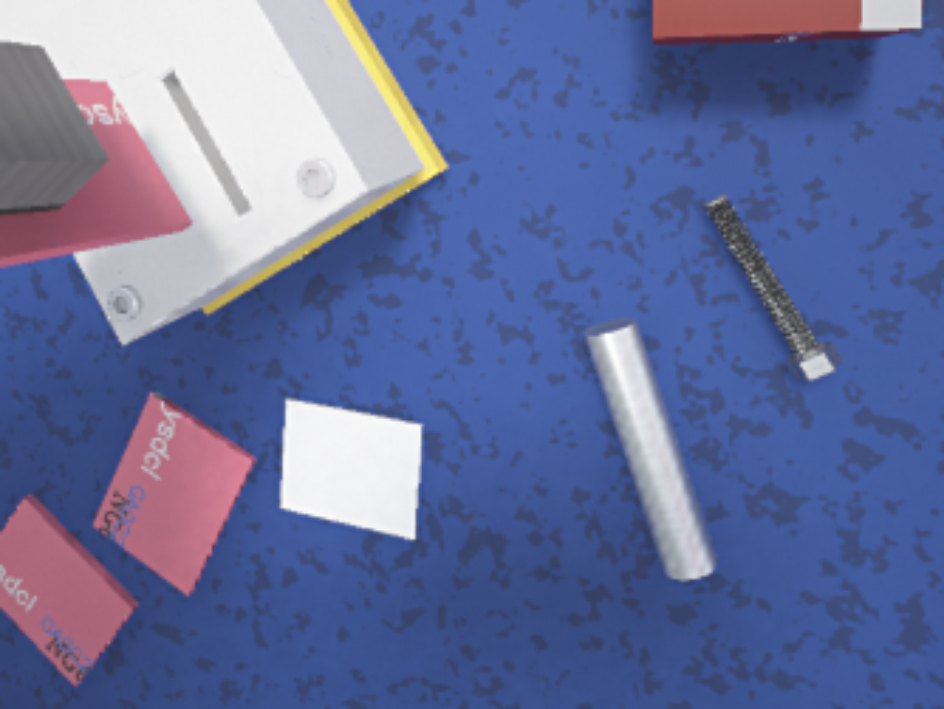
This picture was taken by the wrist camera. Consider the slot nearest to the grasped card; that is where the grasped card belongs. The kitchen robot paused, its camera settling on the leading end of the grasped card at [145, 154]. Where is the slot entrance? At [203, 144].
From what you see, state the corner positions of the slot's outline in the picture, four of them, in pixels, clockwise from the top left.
[158, 80], [170, 70], [250, 210], [237, 218]
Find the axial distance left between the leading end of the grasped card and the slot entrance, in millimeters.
14.5
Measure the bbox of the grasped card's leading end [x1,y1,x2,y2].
[98, 80, 194, 231]
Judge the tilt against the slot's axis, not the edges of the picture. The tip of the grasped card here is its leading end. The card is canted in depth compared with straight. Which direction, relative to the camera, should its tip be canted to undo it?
Away from the camera
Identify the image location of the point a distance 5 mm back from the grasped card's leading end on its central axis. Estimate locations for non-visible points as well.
[119, 156]
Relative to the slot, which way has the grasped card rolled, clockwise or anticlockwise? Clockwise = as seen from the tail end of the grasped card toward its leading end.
Anticlockwise
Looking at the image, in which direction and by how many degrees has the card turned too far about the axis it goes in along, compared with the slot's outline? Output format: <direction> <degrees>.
counterclockwise 6
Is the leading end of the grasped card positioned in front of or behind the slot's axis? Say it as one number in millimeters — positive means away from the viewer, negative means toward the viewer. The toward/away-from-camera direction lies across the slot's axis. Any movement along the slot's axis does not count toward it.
0.1
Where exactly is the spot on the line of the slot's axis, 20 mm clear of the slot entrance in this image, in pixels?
[119, 159]
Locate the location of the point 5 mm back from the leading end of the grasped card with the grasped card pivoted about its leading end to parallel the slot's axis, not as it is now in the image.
[121, 158]
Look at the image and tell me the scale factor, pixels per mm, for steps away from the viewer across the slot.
5.6
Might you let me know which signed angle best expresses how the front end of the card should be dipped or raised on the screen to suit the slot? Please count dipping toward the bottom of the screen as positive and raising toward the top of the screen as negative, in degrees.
-4°
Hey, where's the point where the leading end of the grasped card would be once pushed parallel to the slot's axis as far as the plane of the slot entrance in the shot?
[203, 143]
